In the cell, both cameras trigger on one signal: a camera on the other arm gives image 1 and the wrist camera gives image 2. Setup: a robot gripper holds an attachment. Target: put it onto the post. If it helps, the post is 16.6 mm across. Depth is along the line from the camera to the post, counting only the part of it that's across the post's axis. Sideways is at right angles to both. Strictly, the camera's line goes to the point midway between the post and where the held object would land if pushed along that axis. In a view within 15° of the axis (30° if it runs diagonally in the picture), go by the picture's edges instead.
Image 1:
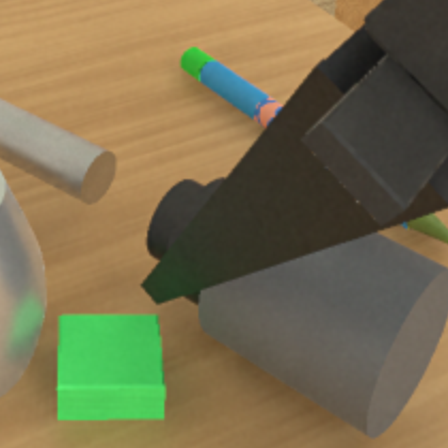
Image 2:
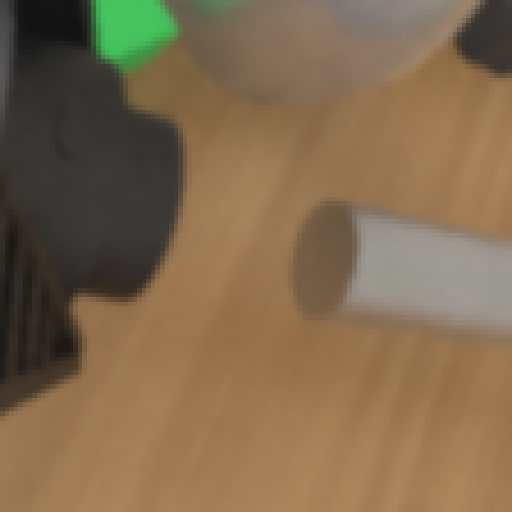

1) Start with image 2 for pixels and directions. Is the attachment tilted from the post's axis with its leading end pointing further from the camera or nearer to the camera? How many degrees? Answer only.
nearer, 1°
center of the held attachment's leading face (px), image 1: (172, 218)
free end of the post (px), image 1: (99, 177)
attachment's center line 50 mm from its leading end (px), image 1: (337, 310)
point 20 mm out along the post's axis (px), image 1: (155, 206)
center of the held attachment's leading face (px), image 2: (143, 210)
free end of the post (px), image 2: (322, 259)
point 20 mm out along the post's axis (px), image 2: (190, 234)
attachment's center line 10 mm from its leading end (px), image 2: (66, 190)
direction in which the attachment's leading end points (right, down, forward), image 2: [0.85, 0.23, 0.48]
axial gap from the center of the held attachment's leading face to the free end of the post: 26.9 mm
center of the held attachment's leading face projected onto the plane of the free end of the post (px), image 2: (325, 245)
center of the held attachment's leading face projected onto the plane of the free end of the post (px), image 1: (95, 179)
